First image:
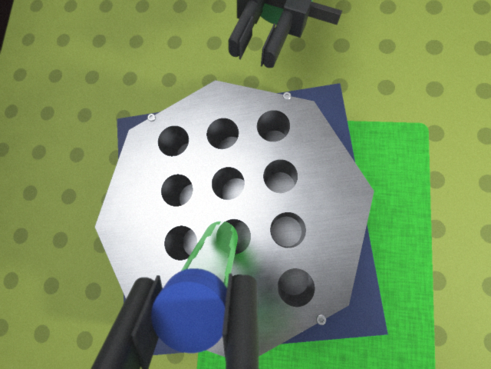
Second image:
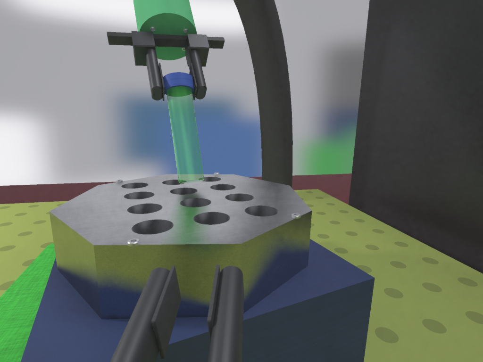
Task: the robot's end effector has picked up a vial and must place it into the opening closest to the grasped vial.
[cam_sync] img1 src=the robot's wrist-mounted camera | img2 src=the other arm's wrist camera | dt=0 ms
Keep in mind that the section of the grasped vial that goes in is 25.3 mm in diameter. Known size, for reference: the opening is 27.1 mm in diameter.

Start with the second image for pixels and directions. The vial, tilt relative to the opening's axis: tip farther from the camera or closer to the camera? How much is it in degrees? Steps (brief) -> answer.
If it were straight, the vial would be seen about 77° from end-on
It's seen about 94° from end-on
Its back end leans 94 - 77 = 17° farther from the camera, so its tip points closer to the camera
Final answer: 17° closer
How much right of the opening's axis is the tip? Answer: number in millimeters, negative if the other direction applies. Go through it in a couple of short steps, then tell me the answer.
Tip at (191, 181), opening at (183, 190)
Gap along the axis ≈ 8.8 mm
Pushed straight in, it lands at (191, 190)
Its miss has a component of 8.1 px right
Scale that way ≈ 1.01 px/mm
Offset = 8.1 / 1.01 = 8.0 mm
Final answer: +8.0
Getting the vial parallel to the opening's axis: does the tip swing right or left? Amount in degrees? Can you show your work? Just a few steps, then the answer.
Tip at (191, 181)
50 mm back along its center line: (184, 133)
If it were straight, that would be at (190, 131)
The difference has a component of 5.4 px left
At about 1.03 px/mm, that's 5.4 / 1.03 = 5.2 mm
Its back end leans asin(5.2 / 50) = 6° that way, so its tip points right
Final answer: 6° left
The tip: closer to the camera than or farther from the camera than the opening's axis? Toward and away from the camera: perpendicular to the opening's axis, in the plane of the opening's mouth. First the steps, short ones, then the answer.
Tip at (191, 181), opening at (183, 190)
Gap along the axis ≈ 8.8 mm
Pushed straight in, it lands at (191, 190)
Its miss has a component of 0.4 px farther from the camera
Scale that way ≈ 0.25 px/mm
Offset = 0.4 / 0.25 = 1.6 mm
Final answer: farther
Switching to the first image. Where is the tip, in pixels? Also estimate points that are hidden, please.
(220, 237)
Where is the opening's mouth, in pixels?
(233, 236)
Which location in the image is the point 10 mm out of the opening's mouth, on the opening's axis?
(231, 236)
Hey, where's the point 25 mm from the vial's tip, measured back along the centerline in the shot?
(216, 248)
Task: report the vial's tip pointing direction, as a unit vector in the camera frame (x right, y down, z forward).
[0.04, -0.13, 0.99]
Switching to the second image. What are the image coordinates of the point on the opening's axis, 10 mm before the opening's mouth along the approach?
(183, 181)
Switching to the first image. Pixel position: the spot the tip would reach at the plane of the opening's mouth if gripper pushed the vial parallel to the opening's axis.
(223, 237)
